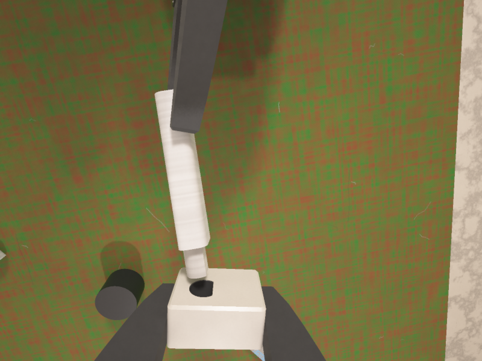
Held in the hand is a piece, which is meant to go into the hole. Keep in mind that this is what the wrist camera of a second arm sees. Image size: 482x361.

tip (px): (200, 273)
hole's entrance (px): (204, 288)
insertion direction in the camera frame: [-0.07, 0.98, 0.19]
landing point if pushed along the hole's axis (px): (199, 283)
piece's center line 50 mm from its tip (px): (180, 144)
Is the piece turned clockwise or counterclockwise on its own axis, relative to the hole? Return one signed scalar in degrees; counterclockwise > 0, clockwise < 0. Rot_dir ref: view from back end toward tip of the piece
0
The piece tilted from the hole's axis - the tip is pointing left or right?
right
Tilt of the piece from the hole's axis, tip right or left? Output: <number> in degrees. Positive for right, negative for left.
11
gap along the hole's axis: 4 mm
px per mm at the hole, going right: 2.7
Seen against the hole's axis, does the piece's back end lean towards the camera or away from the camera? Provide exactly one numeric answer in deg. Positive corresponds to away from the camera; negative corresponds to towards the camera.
12
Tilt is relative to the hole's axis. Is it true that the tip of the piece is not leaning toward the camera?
No
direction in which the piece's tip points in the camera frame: [0.15, 0.99, 0.00]
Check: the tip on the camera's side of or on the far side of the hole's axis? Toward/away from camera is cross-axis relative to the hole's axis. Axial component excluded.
far side
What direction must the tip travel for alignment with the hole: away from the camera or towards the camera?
towards
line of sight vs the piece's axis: 72°
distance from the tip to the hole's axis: 3 mm
